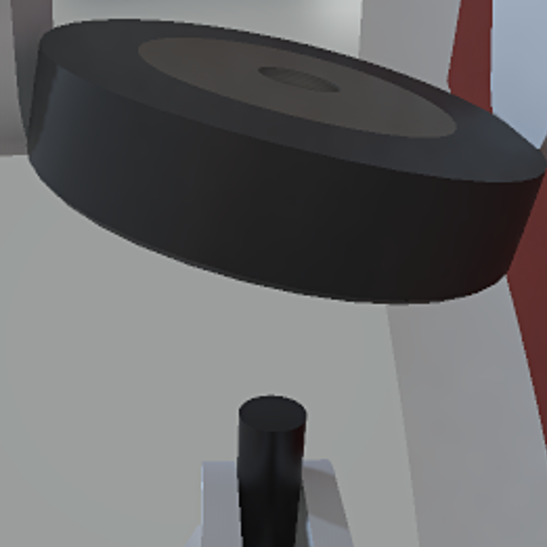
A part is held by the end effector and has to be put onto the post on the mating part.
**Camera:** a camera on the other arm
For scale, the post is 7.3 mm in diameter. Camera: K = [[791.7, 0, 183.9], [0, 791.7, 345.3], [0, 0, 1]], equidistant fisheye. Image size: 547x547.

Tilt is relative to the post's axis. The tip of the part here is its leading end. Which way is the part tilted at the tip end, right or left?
Left
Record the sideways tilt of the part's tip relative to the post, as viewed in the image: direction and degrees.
Left, 11°
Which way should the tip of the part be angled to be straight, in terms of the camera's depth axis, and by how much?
Toward the camera, 3°
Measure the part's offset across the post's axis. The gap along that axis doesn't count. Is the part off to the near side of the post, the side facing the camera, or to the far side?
far
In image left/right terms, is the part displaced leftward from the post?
Yes
